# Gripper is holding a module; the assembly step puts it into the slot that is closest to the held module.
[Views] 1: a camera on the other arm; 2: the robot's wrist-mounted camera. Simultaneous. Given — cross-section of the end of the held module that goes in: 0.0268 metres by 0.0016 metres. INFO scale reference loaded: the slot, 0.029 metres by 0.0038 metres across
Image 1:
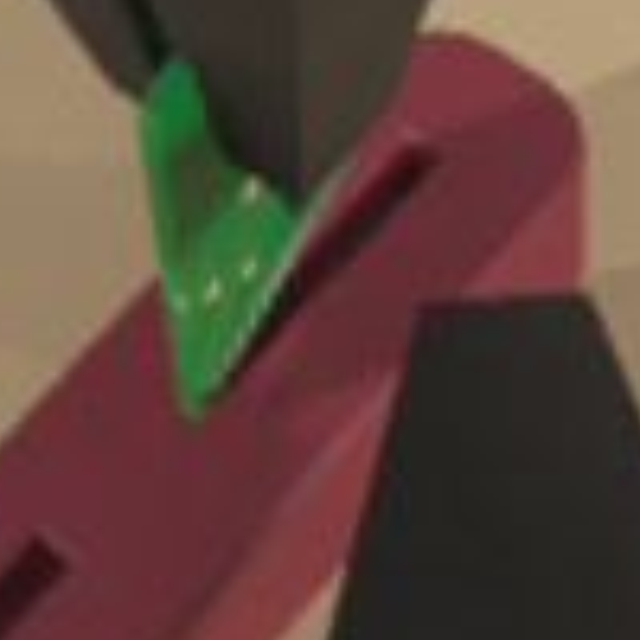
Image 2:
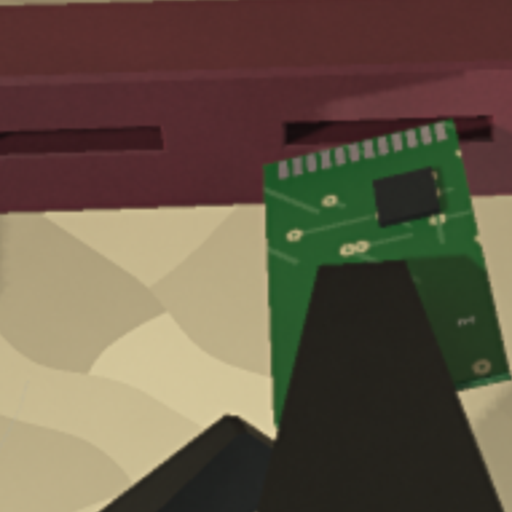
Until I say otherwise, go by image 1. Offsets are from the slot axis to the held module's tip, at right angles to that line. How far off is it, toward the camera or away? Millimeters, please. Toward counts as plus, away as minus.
+3 mm

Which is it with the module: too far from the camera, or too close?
Too close to the camera, 3 mm.

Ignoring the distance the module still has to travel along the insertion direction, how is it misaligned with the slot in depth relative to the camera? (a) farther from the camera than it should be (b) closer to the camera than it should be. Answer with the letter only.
b

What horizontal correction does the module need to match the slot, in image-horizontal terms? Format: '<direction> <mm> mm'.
right 4 mm

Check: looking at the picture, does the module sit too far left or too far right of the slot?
Too far left

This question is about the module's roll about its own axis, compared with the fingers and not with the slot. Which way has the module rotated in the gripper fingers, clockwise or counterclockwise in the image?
Counterclockwise

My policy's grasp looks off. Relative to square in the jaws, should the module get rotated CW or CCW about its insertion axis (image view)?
CW

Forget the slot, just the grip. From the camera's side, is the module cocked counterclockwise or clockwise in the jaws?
counterclockwise

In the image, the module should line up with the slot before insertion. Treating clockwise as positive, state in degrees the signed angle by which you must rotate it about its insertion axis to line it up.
+13°

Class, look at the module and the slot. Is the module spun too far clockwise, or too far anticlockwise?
anticlockwise

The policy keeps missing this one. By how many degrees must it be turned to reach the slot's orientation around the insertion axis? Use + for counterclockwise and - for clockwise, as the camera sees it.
-13°

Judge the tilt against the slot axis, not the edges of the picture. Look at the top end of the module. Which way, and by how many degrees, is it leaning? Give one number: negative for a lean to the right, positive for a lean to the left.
-4°
